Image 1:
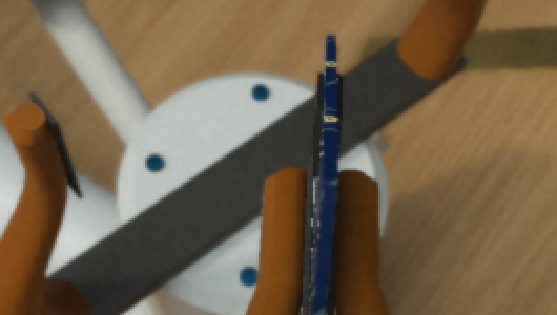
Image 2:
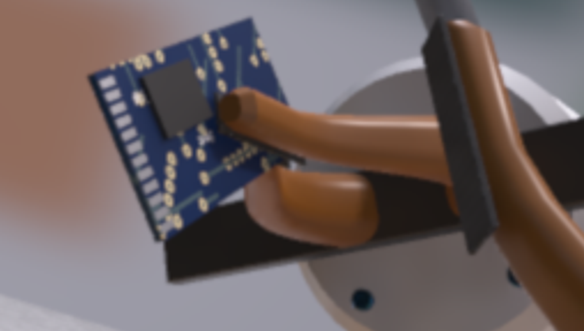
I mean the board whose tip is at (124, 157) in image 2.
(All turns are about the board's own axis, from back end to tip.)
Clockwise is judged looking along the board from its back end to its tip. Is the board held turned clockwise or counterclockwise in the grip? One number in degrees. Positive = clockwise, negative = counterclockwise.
+2.8
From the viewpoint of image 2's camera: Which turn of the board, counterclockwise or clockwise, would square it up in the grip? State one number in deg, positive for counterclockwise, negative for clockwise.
-2.8
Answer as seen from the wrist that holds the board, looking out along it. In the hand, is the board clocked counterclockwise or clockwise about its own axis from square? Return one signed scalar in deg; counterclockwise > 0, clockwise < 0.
-2.8
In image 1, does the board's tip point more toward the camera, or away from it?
Away
